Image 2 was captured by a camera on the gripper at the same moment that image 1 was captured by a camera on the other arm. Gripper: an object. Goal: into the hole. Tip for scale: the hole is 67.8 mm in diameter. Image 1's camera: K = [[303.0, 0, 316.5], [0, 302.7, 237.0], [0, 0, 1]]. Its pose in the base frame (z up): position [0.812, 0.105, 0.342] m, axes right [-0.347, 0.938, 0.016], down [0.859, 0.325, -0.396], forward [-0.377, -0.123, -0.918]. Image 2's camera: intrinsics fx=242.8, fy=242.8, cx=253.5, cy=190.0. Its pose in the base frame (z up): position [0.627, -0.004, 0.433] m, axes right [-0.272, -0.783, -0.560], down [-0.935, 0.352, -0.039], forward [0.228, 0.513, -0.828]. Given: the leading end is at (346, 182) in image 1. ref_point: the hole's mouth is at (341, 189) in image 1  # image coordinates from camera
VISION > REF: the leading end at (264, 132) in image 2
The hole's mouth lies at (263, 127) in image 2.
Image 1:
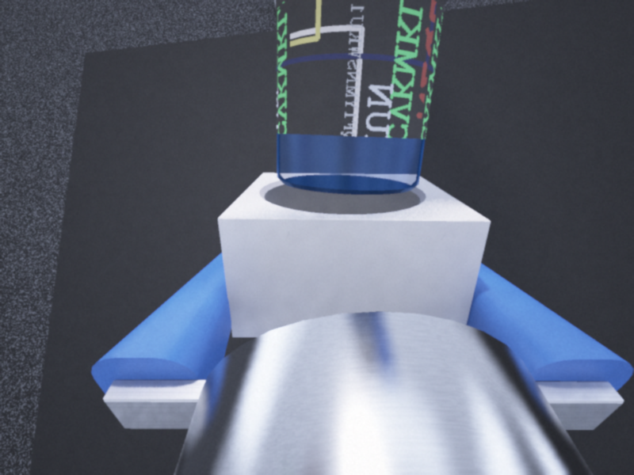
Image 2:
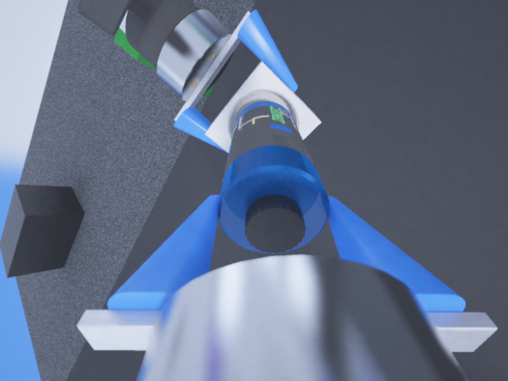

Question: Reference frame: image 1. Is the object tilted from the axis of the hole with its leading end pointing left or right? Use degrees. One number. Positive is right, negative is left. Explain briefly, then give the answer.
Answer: Leading end at (346, 182)
50 mm back along its center line: (354, 57)
If it were straight, that would be at (351, 55)
The difference has a component of 3.0 px right
At about 2.54 px/mm, that's 3.0 / 2.54 = 1.2 mm
Its back end leans asin(1.2 / 50) = 1° that way, so its leading end points left
So: -1

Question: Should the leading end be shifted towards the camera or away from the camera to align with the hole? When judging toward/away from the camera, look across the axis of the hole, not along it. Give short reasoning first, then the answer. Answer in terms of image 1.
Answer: Image 1: leading end at (346, 182), hole at (341, 189)
Image 2: leading end at (264, 132), hole at (263, 127)
Let g be the gap along the axis, d the offset away from image 1's camera, and s the offset to the right in image 1
s ≈ 2.2 mm
In image 1 it looks 3.3 mm out along the axis: 0.97 g + 0.23 d = 3.3
In image 2 it looks 1.1 mm across the axis (right is positive): 0.67 d - 0.75 s = 1.1
Solving: g = 2.4 mm, d = 4.1 mm
So: towards

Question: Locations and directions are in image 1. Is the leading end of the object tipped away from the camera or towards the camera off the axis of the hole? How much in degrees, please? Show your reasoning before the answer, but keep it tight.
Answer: If it were straight, the object would be seen about 78° from end-on
It's seen about 82° from end-on
Its back end leans 82 - 78 = 4° away from the camera, so its leading end points towards the camera
So: 4° towards

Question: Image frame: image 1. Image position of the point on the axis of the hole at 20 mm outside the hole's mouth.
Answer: (342, 142)

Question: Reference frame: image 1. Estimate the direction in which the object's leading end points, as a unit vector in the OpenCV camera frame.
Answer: [-0.03, 0.95, 0.32]

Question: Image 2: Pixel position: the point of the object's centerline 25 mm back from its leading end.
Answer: (265, 141)

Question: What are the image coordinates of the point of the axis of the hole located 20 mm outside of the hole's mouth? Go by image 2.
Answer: (263, 133)

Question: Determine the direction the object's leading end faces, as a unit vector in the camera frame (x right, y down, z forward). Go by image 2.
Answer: [0.00, -0.55, 0.84]

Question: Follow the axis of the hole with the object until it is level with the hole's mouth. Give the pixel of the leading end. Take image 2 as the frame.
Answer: (264, 131)

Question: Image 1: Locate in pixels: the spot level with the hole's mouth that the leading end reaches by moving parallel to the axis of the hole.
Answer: (346, 187)

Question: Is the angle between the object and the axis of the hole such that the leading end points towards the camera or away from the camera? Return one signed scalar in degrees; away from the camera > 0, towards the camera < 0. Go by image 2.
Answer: -4
